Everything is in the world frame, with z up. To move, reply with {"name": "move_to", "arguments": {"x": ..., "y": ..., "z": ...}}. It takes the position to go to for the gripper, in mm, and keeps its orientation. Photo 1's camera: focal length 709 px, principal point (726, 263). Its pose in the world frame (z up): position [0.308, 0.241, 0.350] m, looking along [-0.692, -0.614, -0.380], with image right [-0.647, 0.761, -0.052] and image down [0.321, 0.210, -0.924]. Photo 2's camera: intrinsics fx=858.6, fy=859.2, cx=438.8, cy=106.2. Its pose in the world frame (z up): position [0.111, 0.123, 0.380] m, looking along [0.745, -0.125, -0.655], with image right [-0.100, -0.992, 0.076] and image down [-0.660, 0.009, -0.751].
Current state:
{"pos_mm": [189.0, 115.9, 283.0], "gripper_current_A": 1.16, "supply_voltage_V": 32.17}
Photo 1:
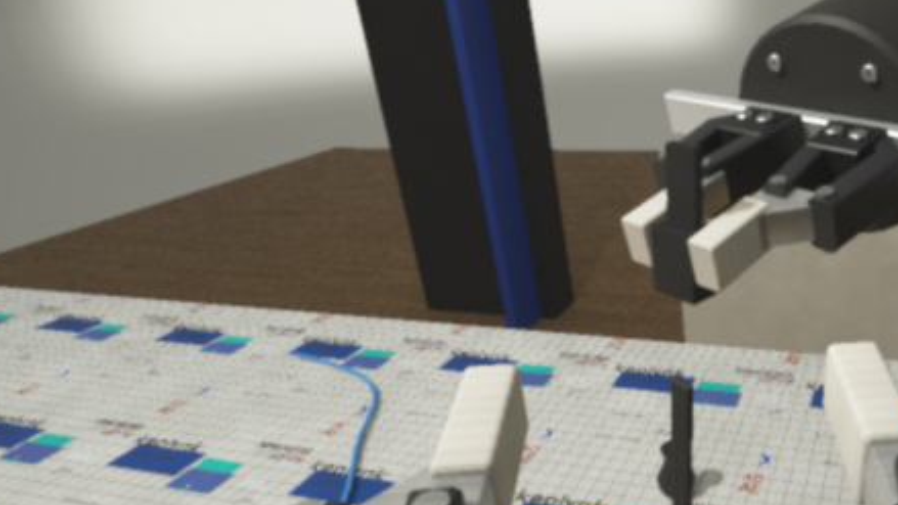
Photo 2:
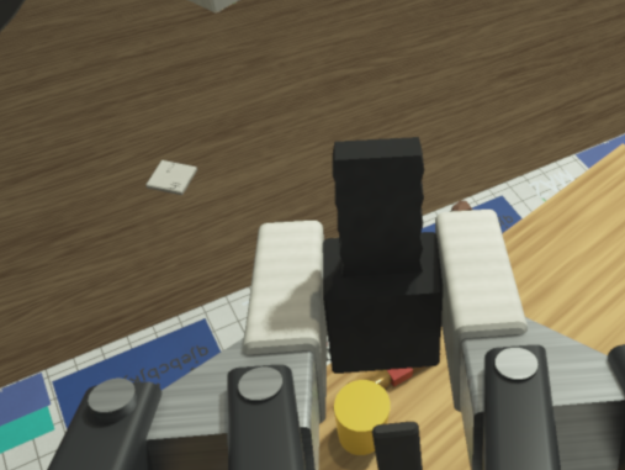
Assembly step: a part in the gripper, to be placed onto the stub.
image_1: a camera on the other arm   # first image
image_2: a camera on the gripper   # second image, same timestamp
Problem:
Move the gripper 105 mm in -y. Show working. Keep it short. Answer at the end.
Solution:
Now at [189.0, 115.9, 283.0]
Move by [0.0, -105.0, 0.0]
x: 189.0 + 0.0 = 189.0
y: 115.9 - 105.0 = 10.9
z: 283.0 + 0.0 = 283.0
Final answer: {"name": "move_to", "arguments": {"x": 189.0, "y": 10.9, "z": 283.0}}

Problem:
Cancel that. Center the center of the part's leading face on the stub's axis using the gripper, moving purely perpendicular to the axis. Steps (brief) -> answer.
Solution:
Now at [189.0, 115.9, 283.0]
Move by [1.5, 0.1, 0.0]
x: 189.0 + 1.5 = 190.5
y: 115.9 + 0.1 = 116.0
z: 283.0 + 0.0 = 283.0
Final answer: {"name": "move_to", "arguments": {"x": 190.5, "y": 116.0, "z": 283.0}}

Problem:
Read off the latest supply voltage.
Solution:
32.17 V
